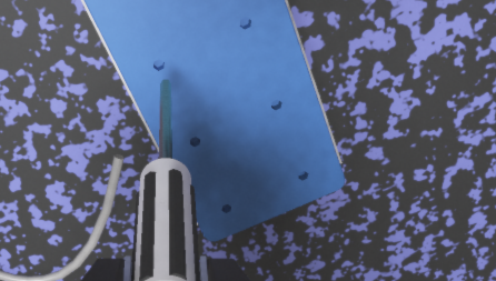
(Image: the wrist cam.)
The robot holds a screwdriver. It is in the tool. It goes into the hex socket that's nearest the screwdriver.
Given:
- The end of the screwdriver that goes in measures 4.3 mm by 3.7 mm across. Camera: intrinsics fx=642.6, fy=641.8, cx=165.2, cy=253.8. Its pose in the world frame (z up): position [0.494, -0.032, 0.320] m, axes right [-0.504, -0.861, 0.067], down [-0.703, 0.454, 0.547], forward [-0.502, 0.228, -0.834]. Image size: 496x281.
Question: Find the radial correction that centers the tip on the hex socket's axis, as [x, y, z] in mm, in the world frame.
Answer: [0.3, 1.2, 0.0]

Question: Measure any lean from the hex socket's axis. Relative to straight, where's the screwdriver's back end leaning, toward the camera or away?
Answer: It's leaning away from the camera.

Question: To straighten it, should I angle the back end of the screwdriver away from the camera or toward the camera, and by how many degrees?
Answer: Toward the camera, 4 degrees

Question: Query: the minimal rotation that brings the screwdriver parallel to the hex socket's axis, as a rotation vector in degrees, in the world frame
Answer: [6, 2, 0]

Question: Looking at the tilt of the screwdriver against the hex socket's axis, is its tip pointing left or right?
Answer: right

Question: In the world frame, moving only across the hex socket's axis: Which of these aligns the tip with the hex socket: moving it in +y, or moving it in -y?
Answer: +y

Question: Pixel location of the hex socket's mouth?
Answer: (158, 65)

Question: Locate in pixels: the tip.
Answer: (165, 83)

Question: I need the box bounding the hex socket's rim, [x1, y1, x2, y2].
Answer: [153, 59, 164, 70]

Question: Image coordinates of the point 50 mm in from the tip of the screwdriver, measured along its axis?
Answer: (165, 146)

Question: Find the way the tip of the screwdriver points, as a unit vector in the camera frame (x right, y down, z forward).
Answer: [0.00, -0.61, 0.79]

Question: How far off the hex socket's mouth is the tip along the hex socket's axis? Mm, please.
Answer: 24.9 mm

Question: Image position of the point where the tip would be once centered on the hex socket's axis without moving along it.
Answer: (162, 84)

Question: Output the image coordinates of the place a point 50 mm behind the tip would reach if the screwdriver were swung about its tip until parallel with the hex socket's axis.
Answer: (176, 134)

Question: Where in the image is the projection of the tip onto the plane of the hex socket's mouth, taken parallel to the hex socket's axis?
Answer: (161, 64)

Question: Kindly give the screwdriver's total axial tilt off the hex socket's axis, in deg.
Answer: 6 degrees
